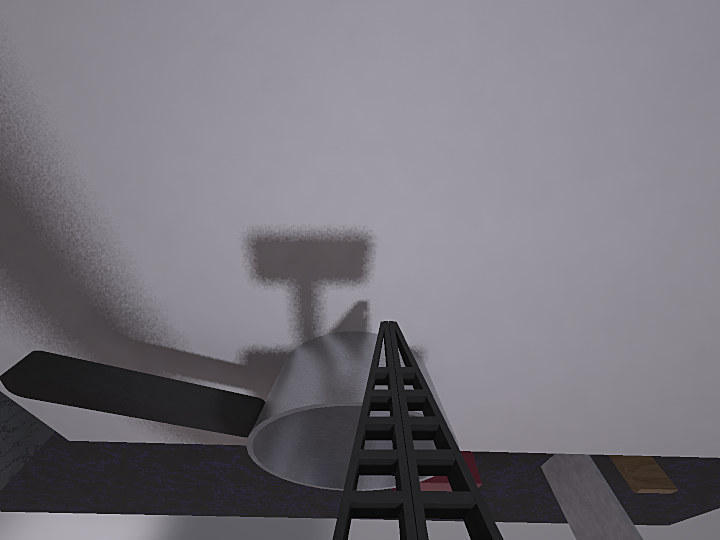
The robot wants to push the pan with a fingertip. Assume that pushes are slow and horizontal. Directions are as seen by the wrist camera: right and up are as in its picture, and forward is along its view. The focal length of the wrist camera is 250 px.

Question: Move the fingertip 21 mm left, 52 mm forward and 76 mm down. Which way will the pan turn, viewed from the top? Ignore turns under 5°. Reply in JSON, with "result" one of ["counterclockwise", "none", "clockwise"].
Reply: {"result": "none"}
